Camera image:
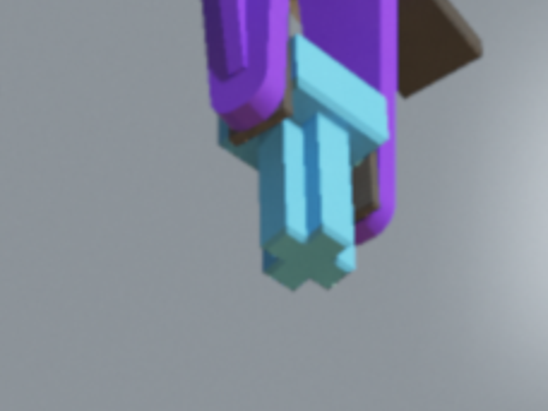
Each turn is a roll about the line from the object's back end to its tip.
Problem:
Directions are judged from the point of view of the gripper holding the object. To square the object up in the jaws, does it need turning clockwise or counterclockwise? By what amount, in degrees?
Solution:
Counterclockwise, 12°

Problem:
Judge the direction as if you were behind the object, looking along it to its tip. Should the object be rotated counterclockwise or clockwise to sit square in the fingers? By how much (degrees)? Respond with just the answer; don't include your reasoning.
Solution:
Counterclockwise, 12°

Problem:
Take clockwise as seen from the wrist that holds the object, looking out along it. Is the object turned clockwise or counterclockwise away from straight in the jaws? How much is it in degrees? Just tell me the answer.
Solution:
Clockwise, 12°

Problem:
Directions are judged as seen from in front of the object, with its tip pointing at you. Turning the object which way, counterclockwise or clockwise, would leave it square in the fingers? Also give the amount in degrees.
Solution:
Clockwise, 12°
